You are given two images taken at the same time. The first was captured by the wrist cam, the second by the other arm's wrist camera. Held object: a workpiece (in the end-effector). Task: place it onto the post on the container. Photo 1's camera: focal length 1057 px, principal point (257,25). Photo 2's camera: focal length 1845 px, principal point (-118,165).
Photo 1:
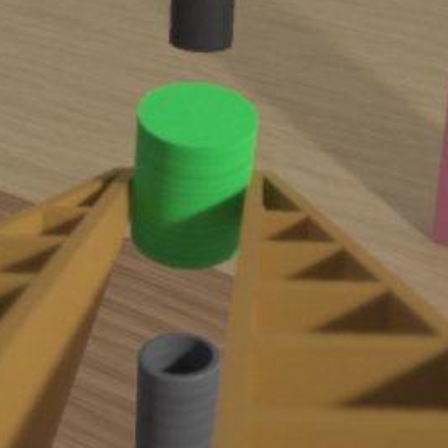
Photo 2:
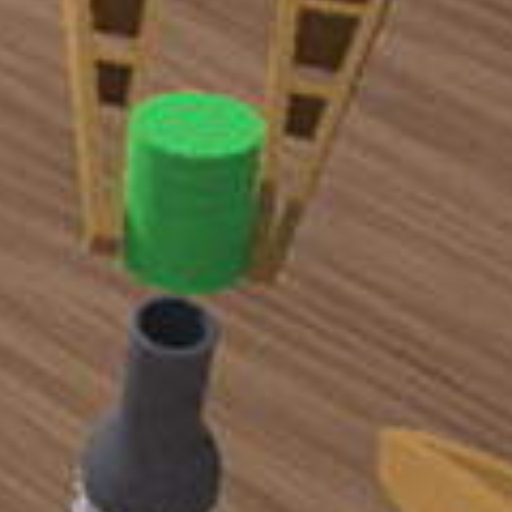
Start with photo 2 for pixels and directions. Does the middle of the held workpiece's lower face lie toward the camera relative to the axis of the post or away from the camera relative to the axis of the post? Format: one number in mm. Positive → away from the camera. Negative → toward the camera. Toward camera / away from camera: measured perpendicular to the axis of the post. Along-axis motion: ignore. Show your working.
Photo 2: leading end at (184,261), post at (173,323)
Photo 1: leading end at (186,233), post at (179,354)
Let g be the gap along the axis, d the offset away from photo 2's camera, and s the offset to the right in photo 2
s ≈ 0.2 mm
In photo 2 it looks 8.6 mm out along the axis: 0.7 g + 0.72 d = 8.6
In photo 1 it looks 17.5 mm out along the axis: 0.83 g - 0.55 d + 0.05 s = 17.5
Solving: g = 17.6 mm, d = -5.2 mm
Answer: -5.2
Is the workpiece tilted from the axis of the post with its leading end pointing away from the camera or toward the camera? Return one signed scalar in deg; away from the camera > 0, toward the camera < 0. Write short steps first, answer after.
If it were straight, the workpiece would be seen about 46° from end-on
It's seen about 57° from end-on
Its rear end leans 57 - 46 = 11° away from the camera, so its leading end points toward the camera
Answer: -11
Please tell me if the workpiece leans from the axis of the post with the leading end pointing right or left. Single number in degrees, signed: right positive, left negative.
3
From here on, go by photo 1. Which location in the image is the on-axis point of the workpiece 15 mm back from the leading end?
(194,151)
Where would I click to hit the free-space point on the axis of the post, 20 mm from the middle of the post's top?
(184,235)
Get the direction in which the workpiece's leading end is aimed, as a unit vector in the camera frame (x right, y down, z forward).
[-0.11, 0.88, 0.45]
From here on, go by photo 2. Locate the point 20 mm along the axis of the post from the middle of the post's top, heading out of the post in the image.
(189,223)
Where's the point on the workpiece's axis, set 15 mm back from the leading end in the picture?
(193,166)
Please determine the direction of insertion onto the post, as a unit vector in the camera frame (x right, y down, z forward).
[0.00, 0.75, 0.66]
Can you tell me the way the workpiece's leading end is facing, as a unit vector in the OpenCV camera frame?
[0.01, 0.86, 0.50]
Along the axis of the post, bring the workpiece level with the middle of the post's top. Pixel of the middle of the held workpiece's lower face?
(171,349)
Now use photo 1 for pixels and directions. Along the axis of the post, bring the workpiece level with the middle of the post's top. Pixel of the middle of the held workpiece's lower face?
(182,335)
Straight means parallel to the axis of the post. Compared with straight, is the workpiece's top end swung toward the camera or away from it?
The top end is swung toward the camera.
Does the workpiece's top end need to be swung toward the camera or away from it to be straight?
The top end needs to be swung away from the camera.
